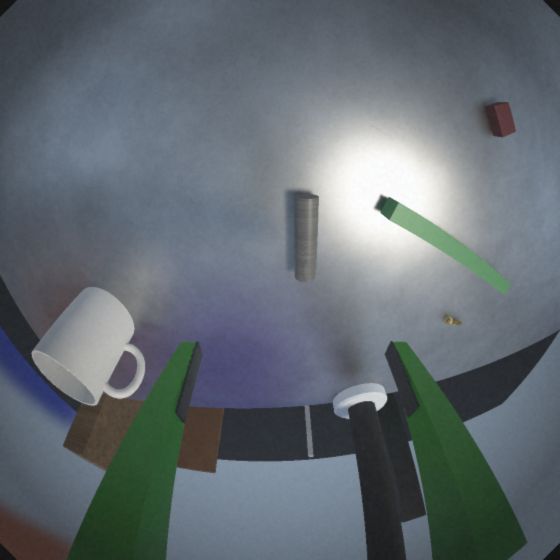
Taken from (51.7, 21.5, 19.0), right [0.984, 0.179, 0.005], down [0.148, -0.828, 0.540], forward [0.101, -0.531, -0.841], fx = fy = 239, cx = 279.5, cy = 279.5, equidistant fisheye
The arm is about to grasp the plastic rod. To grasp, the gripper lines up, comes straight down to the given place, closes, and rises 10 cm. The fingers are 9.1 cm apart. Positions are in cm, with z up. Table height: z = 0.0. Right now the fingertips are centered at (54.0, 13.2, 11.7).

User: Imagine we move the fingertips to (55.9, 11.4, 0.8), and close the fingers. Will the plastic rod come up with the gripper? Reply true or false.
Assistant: true

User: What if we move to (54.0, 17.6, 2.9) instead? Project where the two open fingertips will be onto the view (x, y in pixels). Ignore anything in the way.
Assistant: (236, 205) and (364, 210)

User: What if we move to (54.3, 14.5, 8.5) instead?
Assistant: (220, 288) and (381, 290)
